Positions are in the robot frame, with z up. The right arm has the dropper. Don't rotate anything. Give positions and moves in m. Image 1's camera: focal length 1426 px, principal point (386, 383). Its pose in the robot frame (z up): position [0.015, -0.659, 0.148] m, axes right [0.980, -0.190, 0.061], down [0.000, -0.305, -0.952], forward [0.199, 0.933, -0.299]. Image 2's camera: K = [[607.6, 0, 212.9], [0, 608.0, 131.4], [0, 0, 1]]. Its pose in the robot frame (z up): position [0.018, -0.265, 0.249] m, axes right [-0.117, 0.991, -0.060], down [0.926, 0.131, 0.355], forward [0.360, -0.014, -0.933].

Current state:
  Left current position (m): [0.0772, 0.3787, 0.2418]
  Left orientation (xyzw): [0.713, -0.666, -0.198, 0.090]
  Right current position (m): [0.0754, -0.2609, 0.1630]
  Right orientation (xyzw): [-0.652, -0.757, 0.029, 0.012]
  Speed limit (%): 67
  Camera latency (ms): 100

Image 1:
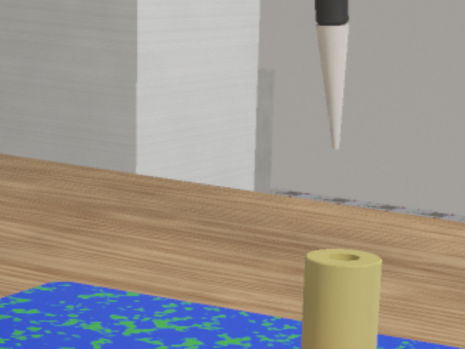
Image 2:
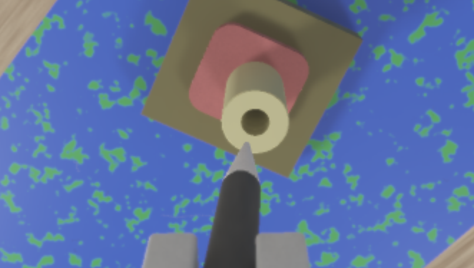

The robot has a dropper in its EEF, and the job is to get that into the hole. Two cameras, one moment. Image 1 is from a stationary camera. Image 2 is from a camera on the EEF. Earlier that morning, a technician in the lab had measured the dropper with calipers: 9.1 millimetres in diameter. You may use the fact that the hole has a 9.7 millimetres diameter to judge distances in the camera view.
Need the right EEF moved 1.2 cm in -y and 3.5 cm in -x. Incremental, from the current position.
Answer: [-0.0350, -0.0120, 0.0000]
